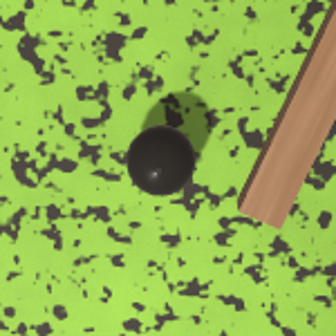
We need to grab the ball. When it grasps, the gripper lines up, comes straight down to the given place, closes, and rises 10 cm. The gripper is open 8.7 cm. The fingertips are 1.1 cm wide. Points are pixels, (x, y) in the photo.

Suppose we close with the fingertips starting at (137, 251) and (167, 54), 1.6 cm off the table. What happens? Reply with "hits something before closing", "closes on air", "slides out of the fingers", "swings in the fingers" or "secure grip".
secure grip
